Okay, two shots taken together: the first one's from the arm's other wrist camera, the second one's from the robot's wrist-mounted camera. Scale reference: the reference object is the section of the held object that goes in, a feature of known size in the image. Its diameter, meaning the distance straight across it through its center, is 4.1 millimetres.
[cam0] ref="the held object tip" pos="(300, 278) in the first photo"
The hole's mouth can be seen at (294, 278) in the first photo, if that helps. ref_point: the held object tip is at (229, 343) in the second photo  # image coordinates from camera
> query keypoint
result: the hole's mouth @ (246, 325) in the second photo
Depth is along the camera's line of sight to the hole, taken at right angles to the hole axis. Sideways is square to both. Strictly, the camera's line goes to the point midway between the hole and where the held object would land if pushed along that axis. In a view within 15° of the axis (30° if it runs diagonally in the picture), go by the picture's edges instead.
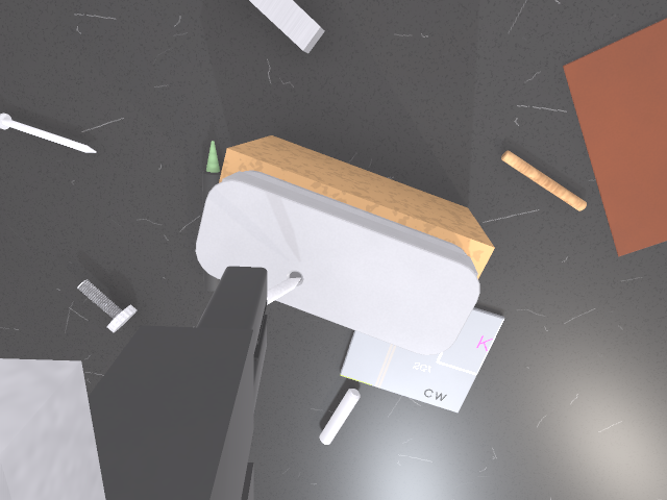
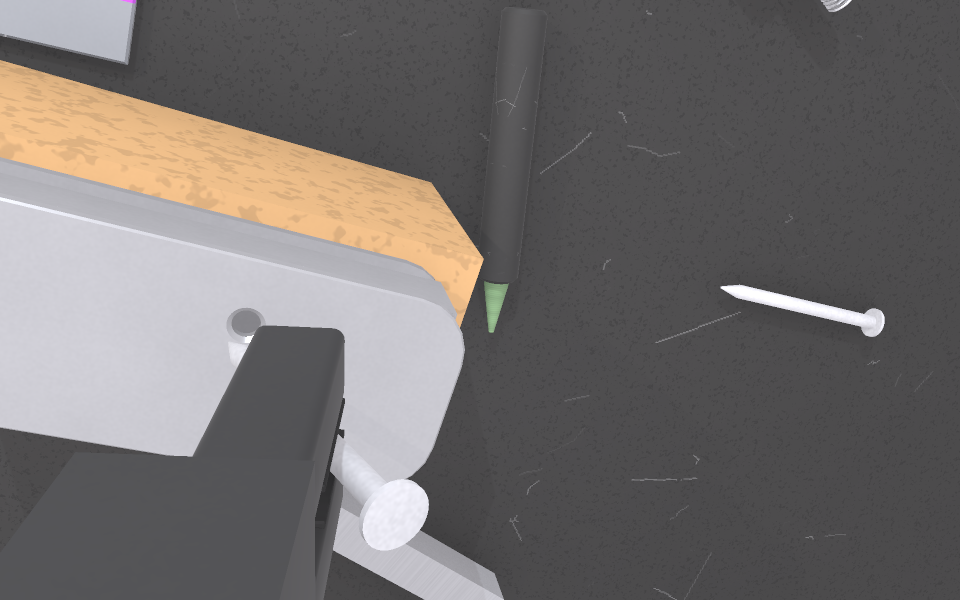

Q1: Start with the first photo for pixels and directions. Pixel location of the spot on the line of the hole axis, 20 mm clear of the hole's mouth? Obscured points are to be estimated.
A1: (281, 302)

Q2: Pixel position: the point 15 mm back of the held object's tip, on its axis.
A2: (275, 292)

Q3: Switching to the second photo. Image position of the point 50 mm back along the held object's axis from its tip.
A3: (369, 489)

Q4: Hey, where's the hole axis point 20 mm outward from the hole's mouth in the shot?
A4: (243, 377)

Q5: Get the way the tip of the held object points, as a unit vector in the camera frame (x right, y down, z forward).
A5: [-0.56, -0.33, 0.76]

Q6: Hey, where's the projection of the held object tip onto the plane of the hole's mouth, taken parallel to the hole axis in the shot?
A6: (230, 335)

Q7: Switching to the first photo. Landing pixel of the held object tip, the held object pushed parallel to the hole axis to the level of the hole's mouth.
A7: (302, 274)

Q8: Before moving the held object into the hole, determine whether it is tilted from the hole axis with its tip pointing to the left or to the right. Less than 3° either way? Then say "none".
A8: Right

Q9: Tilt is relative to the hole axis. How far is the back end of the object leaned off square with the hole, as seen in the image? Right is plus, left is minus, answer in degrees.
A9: -20°

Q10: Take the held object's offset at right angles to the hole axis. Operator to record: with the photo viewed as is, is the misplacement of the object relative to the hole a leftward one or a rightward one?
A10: Rightward

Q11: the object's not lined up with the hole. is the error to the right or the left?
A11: to the right

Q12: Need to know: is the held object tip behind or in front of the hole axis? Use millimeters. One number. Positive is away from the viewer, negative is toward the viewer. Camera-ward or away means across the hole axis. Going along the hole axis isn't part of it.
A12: -2.7
